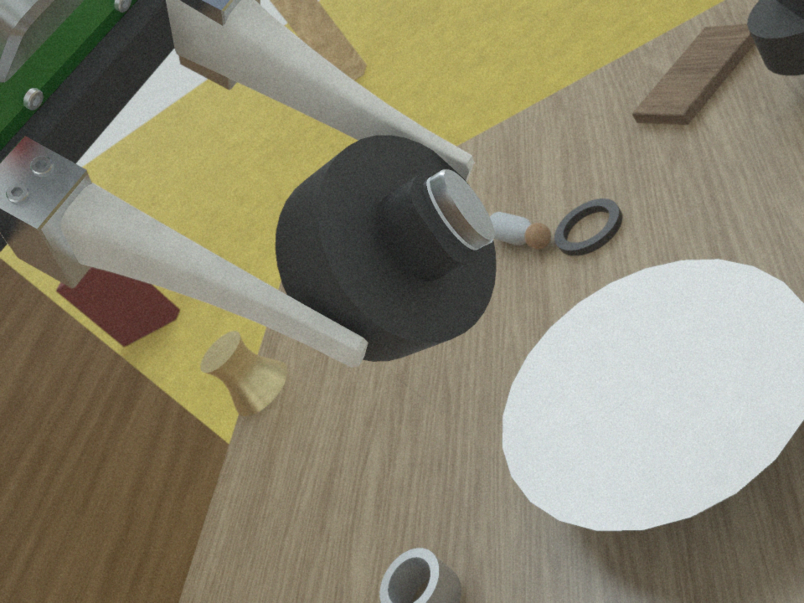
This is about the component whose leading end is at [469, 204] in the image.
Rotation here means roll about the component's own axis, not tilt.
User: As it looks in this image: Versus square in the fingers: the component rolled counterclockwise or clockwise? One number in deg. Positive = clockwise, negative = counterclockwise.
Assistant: 18
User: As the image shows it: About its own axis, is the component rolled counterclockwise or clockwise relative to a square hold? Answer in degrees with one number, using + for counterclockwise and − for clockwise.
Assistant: -18
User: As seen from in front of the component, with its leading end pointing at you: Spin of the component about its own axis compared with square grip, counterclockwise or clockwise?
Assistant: Clockwise
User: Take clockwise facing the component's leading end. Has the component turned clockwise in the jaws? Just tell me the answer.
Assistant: Yes
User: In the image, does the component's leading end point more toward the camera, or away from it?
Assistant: Toward
